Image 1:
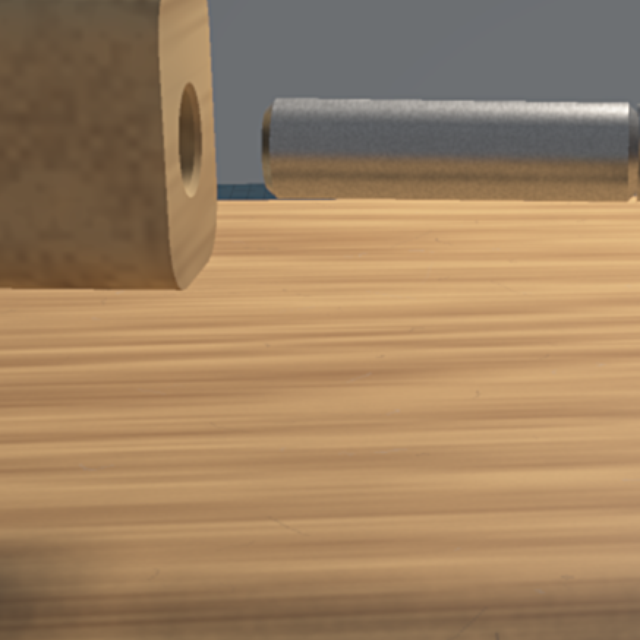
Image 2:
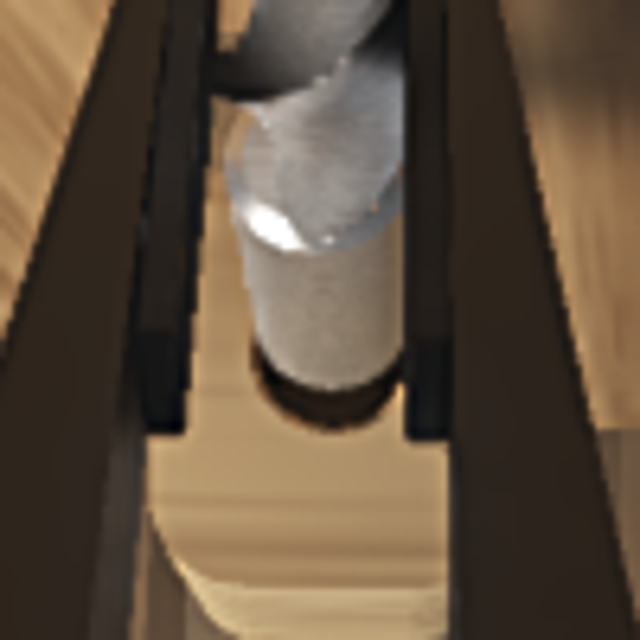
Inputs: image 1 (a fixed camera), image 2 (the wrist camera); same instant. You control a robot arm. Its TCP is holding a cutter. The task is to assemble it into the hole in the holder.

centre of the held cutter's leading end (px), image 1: [267, 148]
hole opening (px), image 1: [190, 139]
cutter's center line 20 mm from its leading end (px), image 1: [428, 150]
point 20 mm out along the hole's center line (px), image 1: [352, 141]
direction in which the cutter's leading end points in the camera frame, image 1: [-1.00, -0.01, -0.05]
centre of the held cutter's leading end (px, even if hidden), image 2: [332, 320]
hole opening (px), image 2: [333, 355]
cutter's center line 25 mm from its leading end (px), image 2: [326, 242]
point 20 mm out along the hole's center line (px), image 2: [328, 301]
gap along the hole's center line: 9.5 mm
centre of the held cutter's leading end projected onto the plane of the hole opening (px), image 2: [334, 345]
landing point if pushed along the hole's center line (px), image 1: [190, 147]
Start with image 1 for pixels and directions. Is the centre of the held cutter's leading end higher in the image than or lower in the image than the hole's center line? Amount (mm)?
0.9 mm lower
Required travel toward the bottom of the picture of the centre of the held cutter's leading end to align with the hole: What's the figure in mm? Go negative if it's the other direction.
-0.9
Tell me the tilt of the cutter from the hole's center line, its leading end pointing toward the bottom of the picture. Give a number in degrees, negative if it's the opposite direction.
0.0
